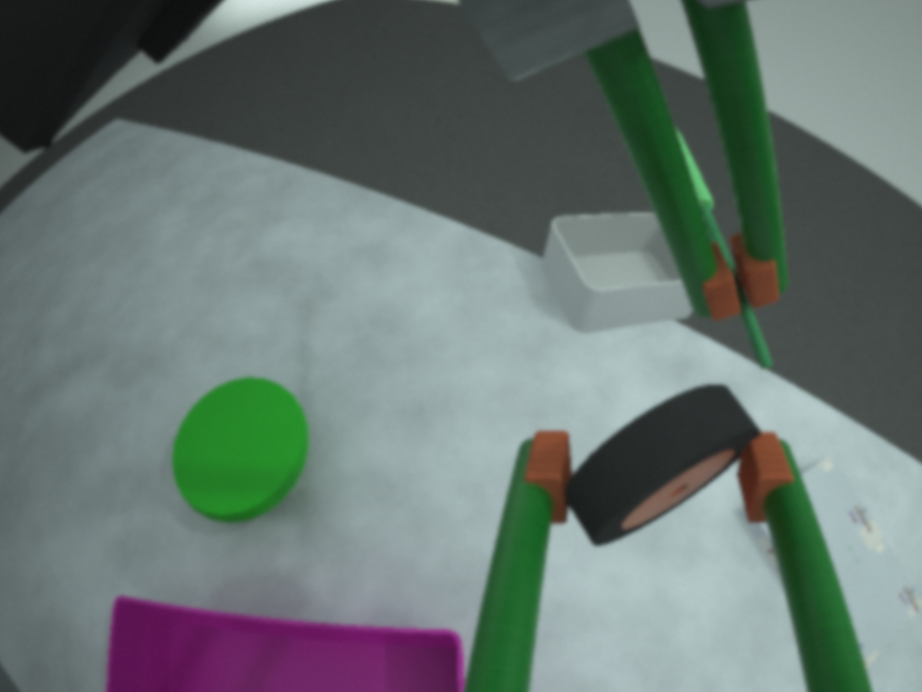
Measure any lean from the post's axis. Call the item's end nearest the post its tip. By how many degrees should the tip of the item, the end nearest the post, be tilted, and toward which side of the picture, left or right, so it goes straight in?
20° to the right

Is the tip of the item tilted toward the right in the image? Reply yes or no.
no

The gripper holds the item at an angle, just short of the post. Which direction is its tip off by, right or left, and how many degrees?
Left, 20 degrees

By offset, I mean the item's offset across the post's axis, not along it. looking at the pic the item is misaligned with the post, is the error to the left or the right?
to the left

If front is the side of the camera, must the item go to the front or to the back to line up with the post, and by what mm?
To the back, 16 mm.

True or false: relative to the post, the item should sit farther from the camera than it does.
True
